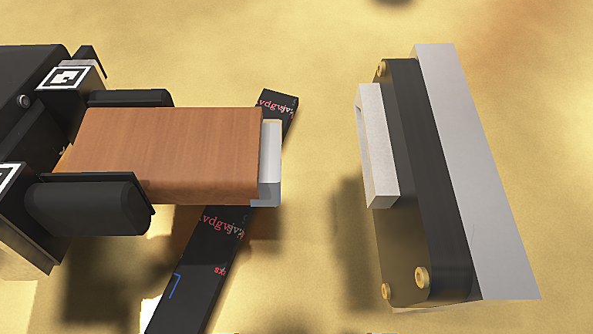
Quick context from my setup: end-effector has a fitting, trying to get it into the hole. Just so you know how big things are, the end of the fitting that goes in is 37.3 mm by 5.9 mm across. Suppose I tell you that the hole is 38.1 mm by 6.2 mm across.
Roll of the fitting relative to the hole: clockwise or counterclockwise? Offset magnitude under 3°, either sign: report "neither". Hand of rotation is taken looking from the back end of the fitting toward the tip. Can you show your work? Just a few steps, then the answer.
Across its tip, its midline runs from [280, 198] to [281, 117]
Matched to the hole, that would run from [280, 199] to [281, 117]
So it's rolled about 2° counterclockwise
Answer: neither

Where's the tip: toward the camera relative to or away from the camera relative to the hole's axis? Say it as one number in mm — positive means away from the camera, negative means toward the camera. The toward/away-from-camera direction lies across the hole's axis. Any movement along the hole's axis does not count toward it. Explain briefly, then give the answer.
Tip at [281, 155], hole at [362, 143]
Gap along the axis ≈ 28.6 mm
Pushed straight in, it lands at [360, 154]
Its miss has a component of 2.3 px away from the camera
Scale that way ≈ 0.67 px/mm
Offset = 2.3 / 0.67 = 3.4 mm
Answer: 3.4

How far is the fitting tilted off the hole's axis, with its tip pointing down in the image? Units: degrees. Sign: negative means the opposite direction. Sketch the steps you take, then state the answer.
Tip at [281, 155]
50 mm back along its center line: [145, 155]
If it were straight, that would be at [144, 157]
The difference has a component of 2.5 px up in the image
At about 2.73 px/mm, that's 2.5 / 2.73 = 0.9 mm
Its back end leans asin(0.9 / 50) = 1° that way, so its tip points down in the image
Answer: 1

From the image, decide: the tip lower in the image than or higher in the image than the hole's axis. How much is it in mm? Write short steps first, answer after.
Tip at [281, 155], hole at [362, 143]
Gap along the axis ≈ 28.6 mm
Pushed straight in, it lands at [360, 154]
Its miss has a component of 10.8 px down in the image
Scale that way ≈ 2.83 px/mm
Offset = 10.8 / 2.83 = 3.8 mm
Answer: lower, 3.8 mm
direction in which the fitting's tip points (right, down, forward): [1.00, 0.00, -0.04]
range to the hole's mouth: 11.6 cm
